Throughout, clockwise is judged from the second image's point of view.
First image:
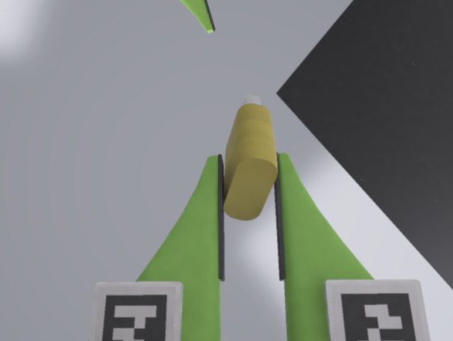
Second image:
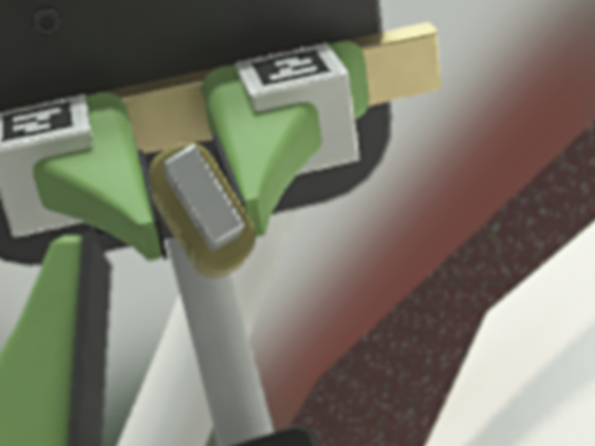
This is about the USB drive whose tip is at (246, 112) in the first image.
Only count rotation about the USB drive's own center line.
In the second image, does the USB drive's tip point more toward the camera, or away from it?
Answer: Toward

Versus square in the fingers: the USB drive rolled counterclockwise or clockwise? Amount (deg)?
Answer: 18° counterclockwise

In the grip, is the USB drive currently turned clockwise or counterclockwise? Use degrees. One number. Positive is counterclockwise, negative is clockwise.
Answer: 18
